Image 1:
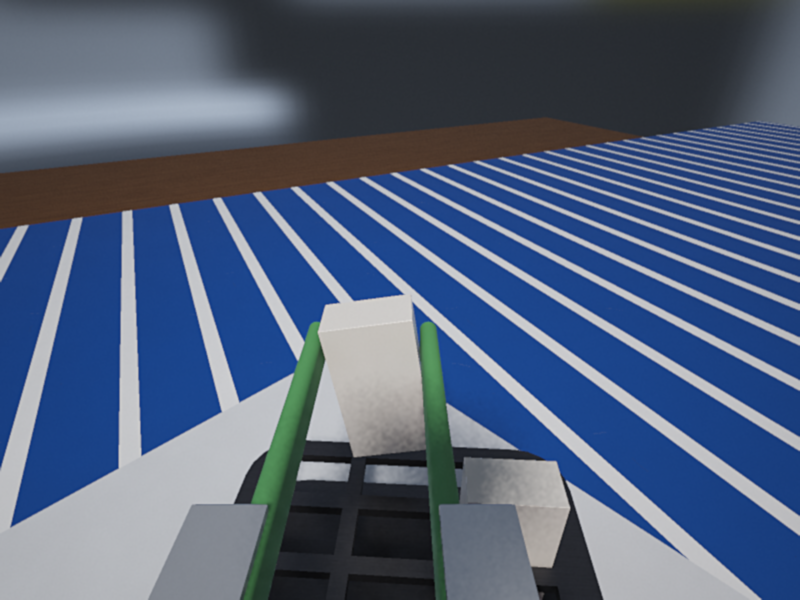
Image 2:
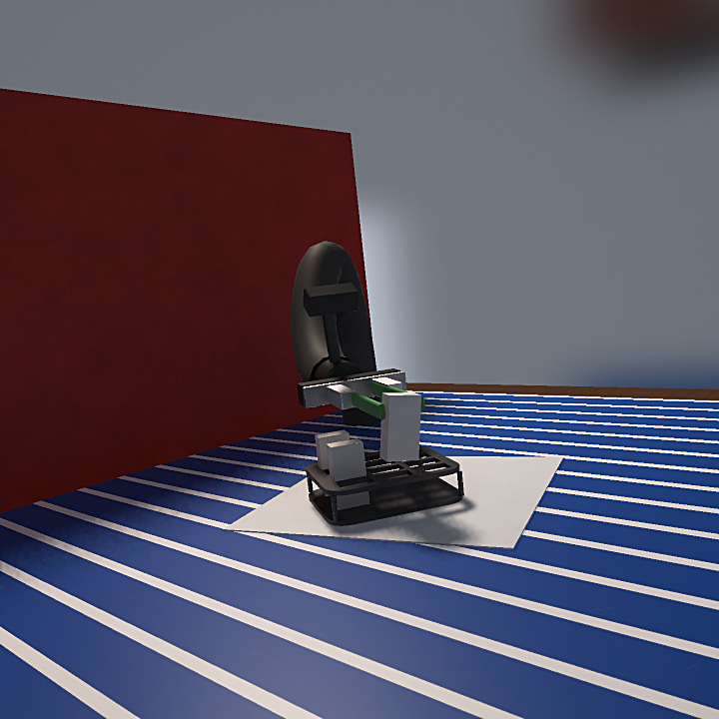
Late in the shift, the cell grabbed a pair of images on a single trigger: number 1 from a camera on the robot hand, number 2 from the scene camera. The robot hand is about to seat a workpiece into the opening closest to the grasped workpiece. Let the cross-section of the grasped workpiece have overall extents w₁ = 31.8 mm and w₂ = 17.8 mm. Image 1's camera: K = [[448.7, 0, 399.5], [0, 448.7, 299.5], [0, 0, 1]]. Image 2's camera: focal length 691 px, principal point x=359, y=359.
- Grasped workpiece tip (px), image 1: x=393, y=436
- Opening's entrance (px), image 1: x=401, y=477
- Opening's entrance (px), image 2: x=394, y=475
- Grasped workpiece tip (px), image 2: x=399, y=459
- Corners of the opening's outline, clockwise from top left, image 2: x=375, y=475, x=407, y=469, x=414, y=474, x=381, y=480
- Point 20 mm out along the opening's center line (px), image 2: x=392, y=454
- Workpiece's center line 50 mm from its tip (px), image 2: x=401, y=405
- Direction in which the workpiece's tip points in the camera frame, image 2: [-0.03, 1.00, 0.07]
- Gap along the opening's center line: 16.5 mm
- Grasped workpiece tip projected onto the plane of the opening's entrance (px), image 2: x=401, y=476
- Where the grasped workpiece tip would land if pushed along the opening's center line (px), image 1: x=393, y=462
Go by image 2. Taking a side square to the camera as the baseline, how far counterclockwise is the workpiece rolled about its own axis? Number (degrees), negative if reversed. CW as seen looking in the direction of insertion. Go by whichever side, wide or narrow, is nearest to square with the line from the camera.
24
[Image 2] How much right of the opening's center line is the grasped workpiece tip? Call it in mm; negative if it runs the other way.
5.9
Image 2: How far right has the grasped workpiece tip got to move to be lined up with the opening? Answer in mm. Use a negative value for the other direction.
-5.9
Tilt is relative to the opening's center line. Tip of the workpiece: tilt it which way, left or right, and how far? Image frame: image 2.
8° to the right
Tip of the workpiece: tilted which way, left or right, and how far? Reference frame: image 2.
8° to the left
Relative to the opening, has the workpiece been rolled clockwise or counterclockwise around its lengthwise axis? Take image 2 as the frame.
Counterclockwise
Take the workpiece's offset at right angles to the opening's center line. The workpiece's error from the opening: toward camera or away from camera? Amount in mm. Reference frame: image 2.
Toward camera, 5.6 mm.
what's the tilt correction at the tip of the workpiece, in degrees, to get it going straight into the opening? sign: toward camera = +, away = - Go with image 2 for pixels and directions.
-2°
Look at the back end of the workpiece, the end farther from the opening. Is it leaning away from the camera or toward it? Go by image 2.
Away
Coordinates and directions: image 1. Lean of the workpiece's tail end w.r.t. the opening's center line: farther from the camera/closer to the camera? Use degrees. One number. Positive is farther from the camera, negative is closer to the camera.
1
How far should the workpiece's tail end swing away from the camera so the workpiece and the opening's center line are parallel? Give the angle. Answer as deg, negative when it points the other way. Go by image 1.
-1
